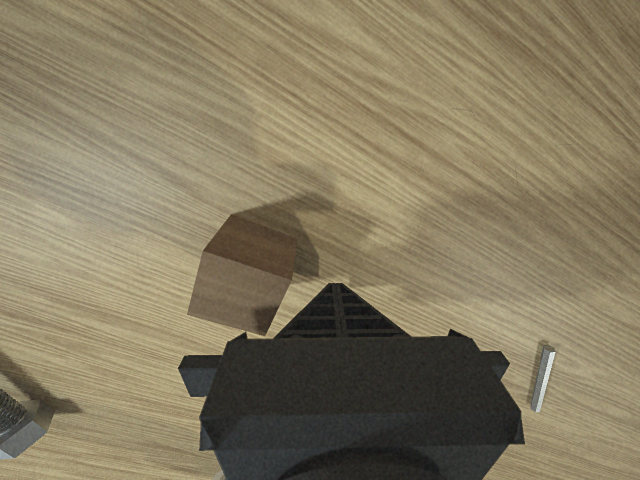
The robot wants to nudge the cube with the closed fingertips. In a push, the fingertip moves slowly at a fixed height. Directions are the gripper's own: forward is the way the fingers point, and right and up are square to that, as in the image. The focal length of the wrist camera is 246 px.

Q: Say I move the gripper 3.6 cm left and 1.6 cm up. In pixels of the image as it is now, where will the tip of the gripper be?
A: (266, 270)

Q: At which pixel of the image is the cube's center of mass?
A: (247, 272)

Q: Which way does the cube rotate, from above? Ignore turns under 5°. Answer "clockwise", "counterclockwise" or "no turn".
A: no turn
